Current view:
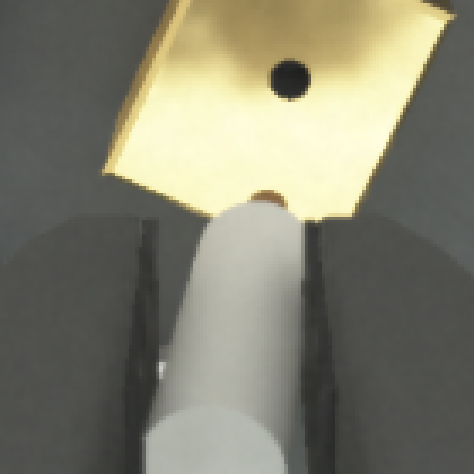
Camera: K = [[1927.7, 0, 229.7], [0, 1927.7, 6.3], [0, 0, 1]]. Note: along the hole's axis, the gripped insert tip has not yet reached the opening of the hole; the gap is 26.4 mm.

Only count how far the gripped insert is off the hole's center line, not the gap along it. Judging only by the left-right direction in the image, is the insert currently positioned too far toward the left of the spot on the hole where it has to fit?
Yes
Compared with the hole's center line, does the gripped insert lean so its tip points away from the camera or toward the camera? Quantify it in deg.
0 degrees
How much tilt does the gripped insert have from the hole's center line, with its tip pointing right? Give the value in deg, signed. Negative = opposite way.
+4
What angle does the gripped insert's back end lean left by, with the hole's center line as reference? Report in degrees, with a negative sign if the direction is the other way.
+4
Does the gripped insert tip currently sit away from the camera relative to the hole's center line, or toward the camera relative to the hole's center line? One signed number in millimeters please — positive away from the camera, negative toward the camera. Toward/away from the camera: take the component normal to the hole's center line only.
+5
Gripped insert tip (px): (267, 208)
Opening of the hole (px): (290, 80)
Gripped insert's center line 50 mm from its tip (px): (215, 455)
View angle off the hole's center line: 16 degrees
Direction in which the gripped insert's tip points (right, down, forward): [0.09, -0.25, 0.96]
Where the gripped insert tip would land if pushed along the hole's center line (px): (268, 123)
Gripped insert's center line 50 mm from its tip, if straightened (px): (262, 455)
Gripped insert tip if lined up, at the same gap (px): (291, 159)
